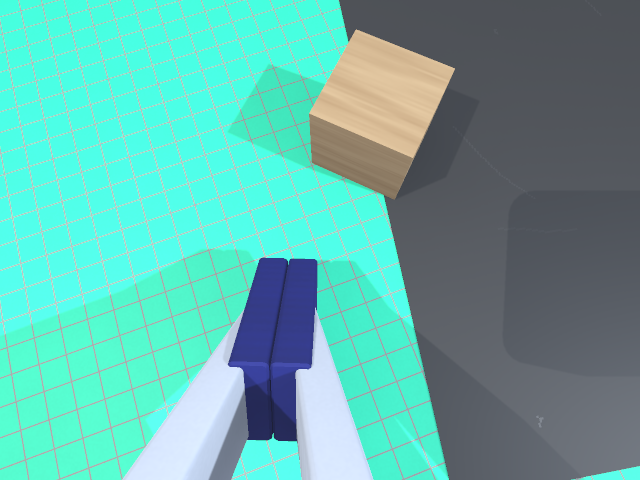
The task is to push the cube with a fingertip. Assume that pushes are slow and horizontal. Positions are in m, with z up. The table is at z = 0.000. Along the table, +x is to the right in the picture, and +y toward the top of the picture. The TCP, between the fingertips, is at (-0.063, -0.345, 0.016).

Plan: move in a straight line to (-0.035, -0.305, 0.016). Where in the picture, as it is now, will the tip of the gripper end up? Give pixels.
(383, 161)

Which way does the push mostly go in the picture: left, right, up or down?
up

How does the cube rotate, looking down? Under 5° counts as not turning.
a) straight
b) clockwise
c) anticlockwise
c
